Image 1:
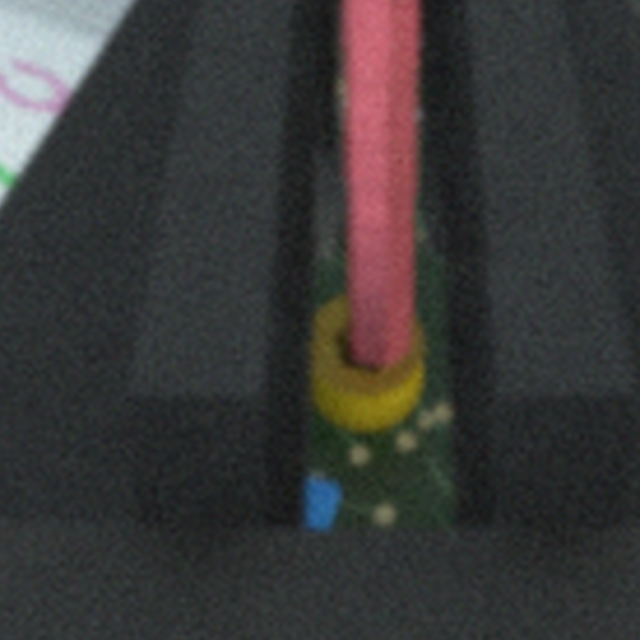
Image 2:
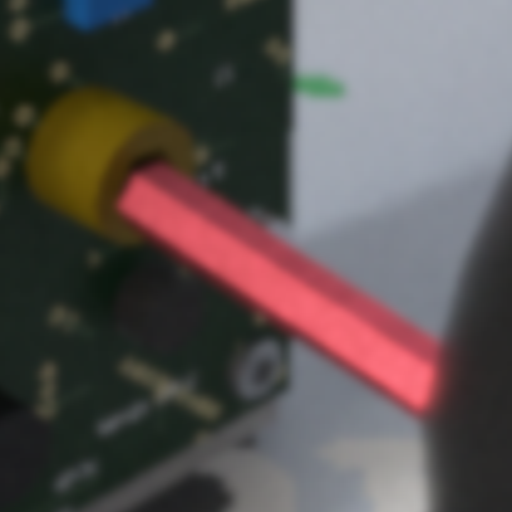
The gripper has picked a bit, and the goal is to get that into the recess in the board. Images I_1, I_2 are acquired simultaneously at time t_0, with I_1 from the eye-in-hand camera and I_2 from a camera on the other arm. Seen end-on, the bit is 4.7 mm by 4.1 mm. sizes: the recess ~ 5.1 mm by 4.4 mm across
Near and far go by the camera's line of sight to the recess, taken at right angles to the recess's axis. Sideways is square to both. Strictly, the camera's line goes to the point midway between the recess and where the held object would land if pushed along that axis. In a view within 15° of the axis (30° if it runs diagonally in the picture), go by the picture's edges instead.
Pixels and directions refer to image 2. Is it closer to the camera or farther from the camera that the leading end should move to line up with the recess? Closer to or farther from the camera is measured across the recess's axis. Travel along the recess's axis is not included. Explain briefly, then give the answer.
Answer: Image 2: leading end at (141, 192), recess at (147, 182)
Image 1: leading end at (380, 343), recess at (365, 343)
Let g be the gap along the axis, d the offset away from image 2's camera, and s the offset downward in image 2
s ≈ 0.7 mm
In image 2 it looks 0.0 mm out along the axis: 0.76 g + 0.64 d = 0.0
In image 1 it looks 1.1 mm across the axis (right is positive): -0.56 d + 0.83 s = 1.1
Solving: g = 0.8 mm, d = -0.9 mm
Answer: Farther

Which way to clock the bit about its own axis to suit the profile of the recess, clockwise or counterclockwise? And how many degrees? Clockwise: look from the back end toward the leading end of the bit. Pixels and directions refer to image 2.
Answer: Counterclockwise, 2°

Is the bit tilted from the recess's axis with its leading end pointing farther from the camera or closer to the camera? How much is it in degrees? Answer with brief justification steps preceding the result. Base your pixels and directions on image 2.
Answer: If it were straight, the bit would be seen about 50° from end-on
It's seen about 59° from end-on
Its back end leans 59 - 50 = 9° farther from the camera, so its leading end points closer to the camera
Answer: Closer, 9°

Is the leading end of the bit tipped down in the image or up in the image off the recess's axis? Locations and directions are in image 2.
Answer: Up

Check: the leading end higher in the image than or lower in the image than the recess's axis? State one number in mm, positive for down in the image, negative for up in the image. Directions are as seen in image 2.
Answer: 0.7

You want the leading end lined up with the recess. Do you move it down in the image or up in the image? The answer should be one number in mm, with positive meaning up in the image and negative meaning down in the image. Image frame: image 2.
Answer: 0.7

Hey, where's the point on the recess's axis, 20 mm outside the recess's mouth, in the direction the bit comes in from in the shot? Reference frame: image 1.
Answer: (367, 220)

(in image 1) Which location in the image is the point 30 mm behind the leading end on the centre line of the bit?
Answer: (380, 79)

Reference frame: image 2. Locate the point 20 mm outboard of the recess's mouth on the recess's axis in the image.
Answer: (374, 301)

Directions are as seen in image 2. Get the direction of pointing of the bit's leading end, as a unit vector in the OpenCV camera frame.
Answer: [-0.78, -0.45, 0.45]

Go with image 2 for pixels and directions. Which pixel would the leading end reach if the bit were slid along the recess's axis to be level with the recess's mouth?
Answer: (134, 188)

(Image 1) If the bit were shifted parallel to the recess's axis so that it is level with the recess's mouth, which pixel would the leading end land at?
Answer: (380, 347)

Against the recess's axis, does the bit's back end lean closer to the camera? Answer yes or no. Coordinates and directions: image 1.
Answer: No
